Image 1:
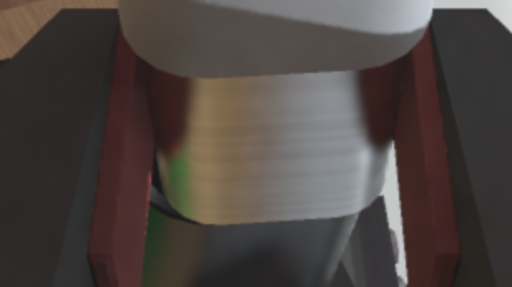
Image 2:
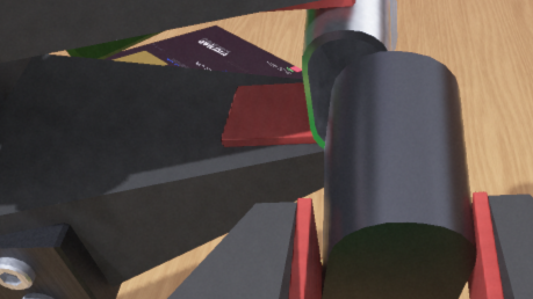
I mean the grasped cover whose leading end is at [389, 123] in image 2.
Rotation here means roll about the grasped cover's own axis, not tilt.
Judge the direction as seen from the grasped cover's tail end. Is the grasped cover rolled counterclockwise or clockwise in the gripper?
Clockwise
